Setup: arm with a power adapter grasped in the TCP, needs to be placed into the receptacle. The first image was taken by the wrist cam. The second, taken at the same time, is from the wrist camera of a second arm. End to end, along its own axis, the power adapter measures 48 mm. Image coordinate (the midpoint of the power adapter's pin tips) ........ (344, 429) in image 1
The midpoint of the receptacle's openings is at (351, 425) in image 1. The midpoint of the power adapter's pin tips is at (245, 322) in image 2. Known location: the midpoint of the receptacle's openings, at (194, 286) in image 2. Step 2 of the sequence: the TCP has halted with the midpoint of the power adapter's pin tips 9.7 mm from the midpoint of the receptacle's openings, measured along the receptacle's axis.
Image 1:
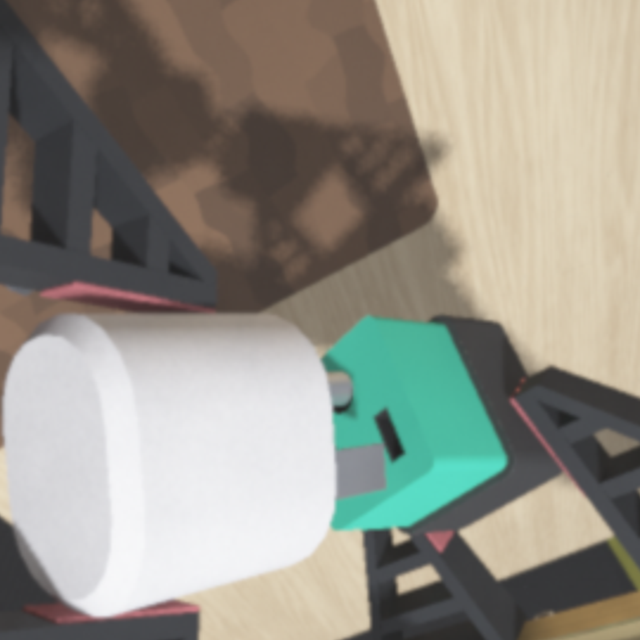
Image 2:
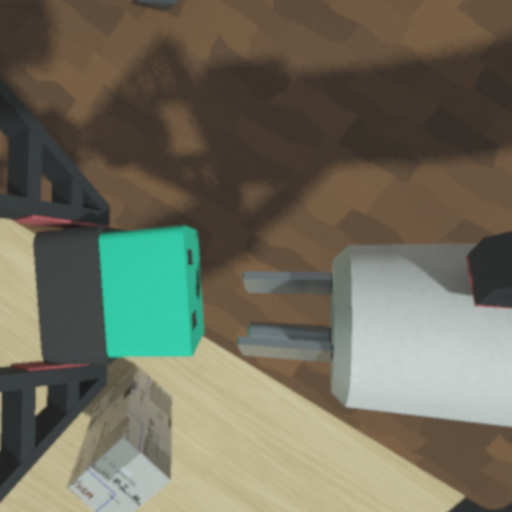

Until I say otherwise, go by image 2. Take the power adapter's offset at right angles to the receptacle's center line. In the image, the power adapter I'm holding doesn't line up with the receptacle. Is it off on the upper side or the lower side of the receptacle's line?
lower

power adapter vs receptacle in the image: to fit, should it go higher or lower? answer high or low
high

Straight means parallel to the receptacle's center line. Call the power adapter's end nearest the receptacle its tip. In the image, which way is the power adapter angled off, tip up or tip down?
Tip up

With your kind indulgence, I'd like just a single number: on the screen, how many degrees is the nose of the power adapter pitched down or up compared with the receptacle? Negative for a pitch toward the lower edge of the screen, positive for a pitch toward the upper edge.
+4°

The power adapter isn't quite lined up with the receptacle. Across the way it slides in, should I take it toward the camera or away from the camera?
away

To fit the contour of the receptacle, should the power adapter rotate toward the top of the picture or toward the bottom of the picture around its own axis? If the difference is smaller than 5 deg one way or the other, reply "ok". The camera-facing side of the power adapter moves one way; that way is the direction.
down

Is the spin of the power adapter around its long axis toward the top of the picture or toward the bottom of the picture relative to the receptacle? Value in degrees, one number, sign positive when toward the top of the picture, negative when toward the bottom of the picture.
29

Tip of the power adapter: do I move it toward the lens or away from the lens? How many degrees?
Toward the lens, 8°

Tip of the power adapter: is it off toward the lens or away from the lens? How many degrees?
Away from the lens, 8°

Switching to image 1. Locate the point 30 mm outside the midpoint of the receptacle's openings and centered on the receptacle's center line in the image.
(193, 423)

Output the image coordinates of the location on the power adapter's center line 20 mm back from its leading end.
(243, 442)

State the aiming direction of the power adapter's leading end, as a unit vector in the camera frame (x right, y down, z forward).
[0.76, -0.09, 0.64]

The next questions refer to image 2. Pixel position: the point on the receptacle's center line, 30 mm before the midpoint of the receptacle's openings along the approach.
(353, 278)

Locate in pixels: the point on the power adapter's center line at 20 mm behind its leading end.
(362, 329)

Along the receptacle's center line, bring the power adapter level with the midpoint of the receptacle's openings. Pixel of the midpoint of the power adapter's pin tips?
(194, 324)

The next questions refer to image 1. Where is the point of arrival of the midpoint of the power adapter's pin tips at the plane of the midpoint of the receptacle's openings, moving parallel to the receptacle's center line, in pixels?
(392, 429)

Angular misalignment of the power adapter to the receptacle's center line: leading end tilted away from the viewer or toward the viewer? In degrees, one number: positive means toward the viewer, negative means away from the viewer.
-7

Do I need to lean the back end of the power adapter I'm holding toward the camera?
No.
